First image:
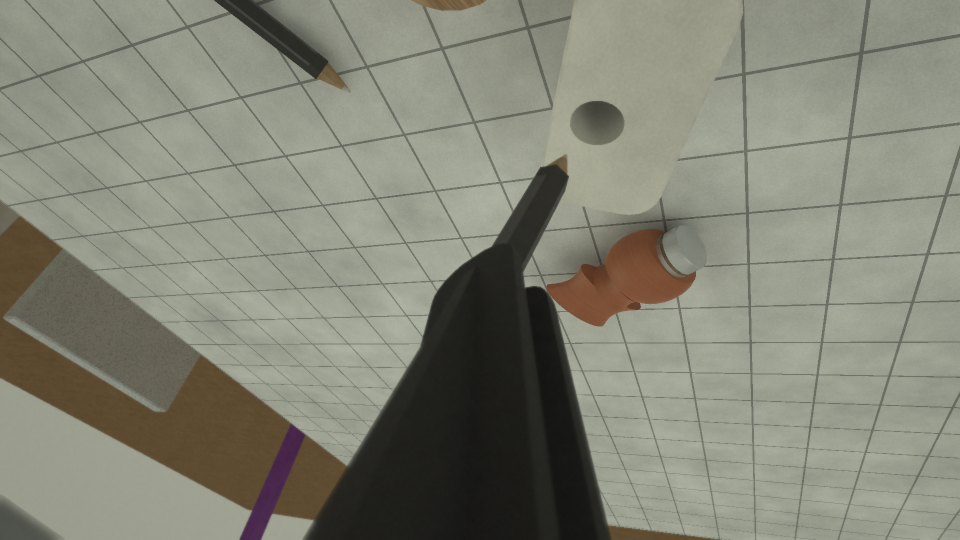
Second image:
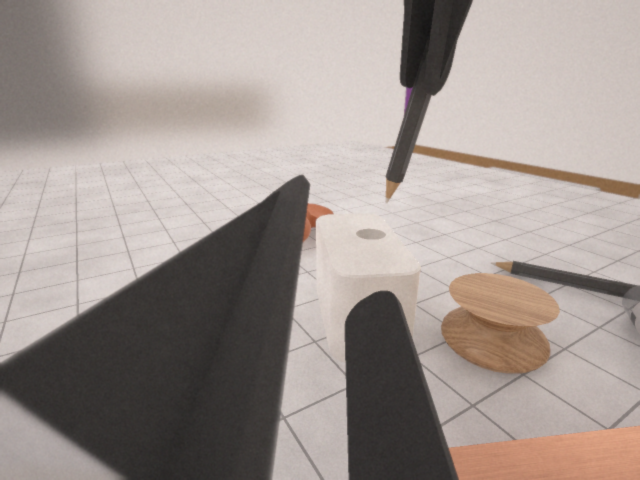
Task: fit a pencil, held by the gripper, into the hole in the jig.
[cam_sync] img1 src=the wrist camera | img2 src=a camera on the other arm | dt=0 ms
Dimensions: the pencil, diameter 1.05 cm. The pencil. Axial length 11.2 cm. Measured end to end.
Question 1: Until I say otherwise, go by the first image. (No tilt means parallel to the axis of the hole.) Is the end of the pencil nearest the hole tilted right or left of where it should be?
right
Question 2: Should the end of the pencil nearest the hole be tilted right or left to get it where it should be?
left
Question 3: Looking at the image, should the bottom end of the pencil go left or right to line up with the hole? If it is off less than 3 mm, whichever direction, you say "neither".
Right
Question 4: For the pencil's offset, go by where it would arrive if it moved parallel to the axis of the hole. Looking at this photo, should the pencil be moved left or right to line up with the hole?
It should be moved right.
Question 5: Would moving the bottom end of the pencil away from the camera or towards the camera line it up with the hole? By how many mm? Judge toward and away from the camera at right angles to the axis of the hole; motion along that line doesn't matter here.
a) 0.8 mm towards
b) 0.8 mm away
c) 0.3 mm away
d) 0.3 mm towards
b
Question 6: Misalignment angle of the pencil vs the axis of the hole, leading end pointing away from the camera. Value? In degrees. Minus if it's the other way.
+11
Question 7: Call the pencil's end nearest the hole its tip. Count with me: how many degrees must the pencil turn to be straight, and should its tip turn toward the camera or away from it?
11 degrees, toward the camera.
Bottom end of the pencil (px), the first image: (565, 155)
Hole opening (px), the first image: (596, 123)
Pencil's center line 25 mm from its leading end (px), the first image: (543, 195)
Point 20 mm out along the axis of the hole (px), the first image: (591, 162)
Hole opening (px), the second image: (370, 234)
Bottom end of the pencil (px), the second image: (386, 203)
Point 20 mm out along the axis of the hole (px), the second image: (372, 202)
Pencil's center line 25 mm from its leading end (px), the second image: (398, 163)
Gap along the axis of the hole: 19.5 mm
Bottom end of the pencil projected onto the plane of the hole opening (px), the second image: (384, 233)
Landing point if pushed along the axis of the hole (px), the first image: (573, 118)
